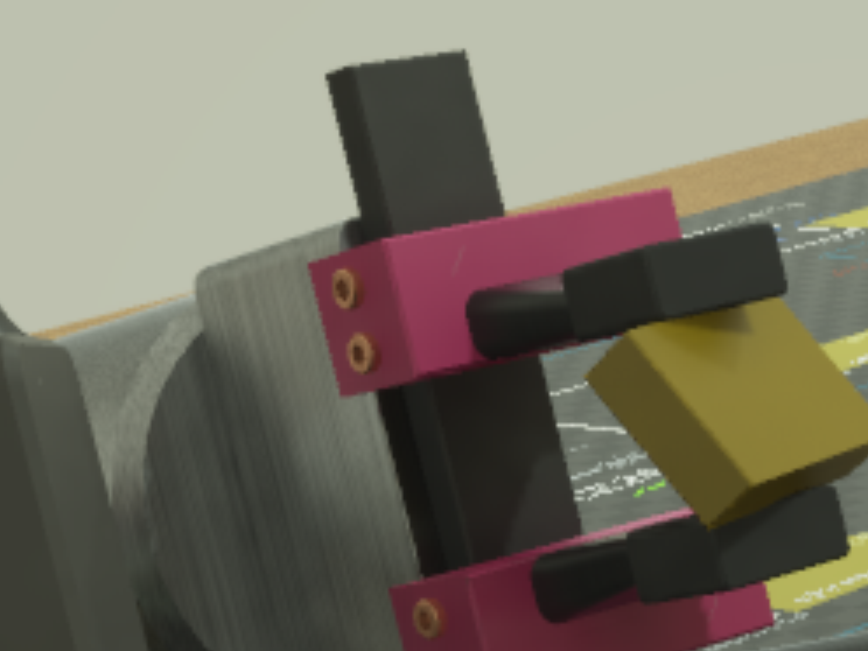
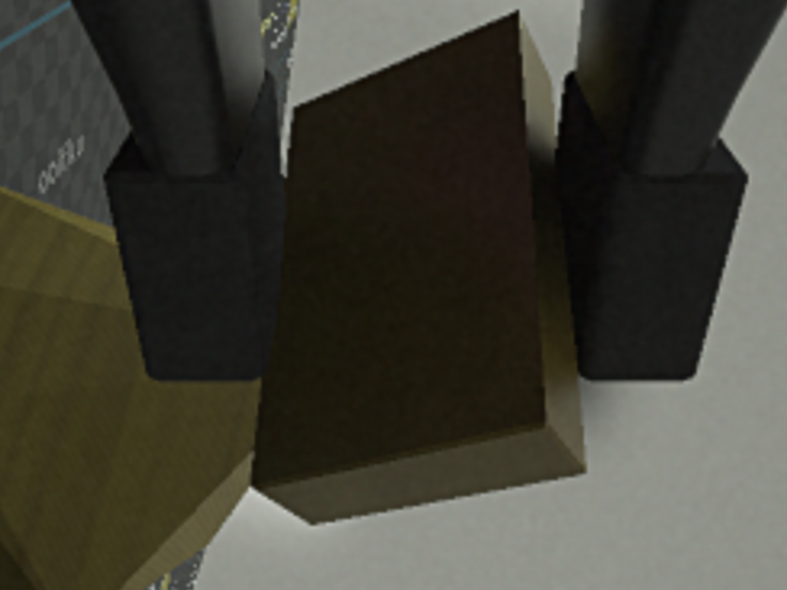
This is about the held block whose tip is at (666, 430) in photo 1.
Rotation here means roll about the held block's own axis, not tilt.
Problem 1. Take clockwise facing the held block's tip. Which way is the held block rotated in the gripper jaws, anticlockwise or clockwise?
Anticlockwise

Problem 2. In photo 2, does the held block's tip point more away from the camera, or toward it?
Toward
